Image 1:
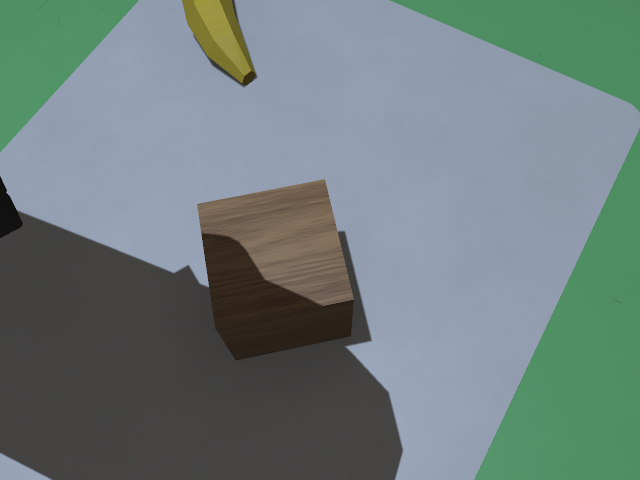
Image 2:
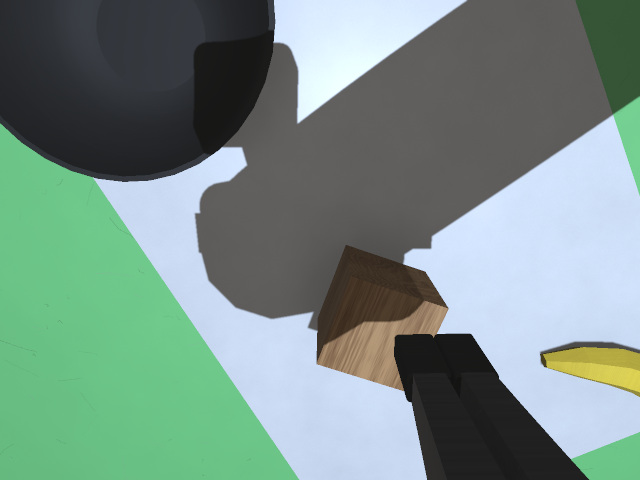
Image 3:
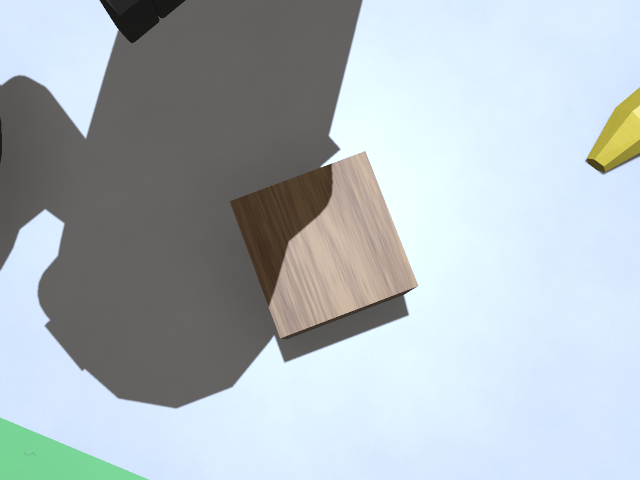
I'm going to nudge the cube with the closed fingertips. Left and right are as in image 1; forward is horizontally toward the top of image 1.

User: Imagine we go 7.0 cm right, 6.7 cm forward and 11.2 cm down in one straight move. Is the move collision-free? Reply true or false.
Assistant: true
